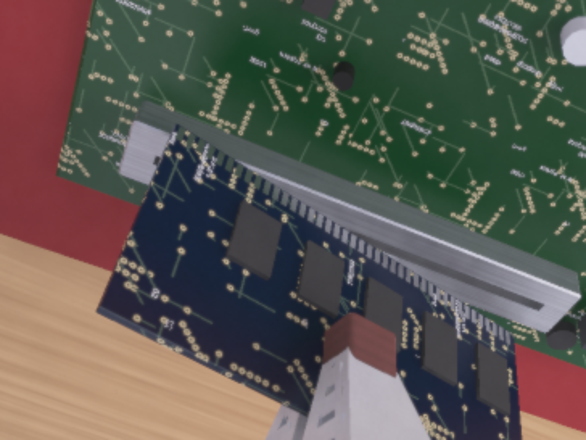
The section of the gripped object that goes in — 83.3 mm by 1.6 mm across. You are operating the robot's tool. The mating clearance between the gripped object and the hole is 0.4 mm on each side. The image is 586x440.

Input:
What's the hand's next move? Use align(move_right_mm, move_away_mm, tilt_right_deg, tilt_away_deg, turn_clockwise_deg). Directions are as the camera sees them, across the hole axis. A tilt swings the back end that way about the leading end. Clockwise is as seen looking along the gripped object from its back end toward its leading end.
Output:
align(0.0, 0.0, 0, 0, -14)
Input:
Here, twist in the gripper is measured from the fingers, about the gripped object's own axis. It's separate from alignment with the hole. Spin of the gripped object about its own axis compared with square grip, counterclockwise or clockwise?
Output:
counterclockwise
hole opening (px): x=361, y=239
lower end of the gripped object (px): x=361, y=241
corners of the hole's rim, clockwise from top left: x=162, y=157, x=539, y=302, x=533, y=309, x=159, y=166
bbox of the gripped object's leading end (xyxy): [182, 128, 507, 333]
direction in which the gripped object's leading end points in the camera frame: [0.06, -0.71, 0.71]
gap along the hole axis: 0.9 mm
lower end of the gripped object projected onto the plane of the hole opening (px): x=361, y=239
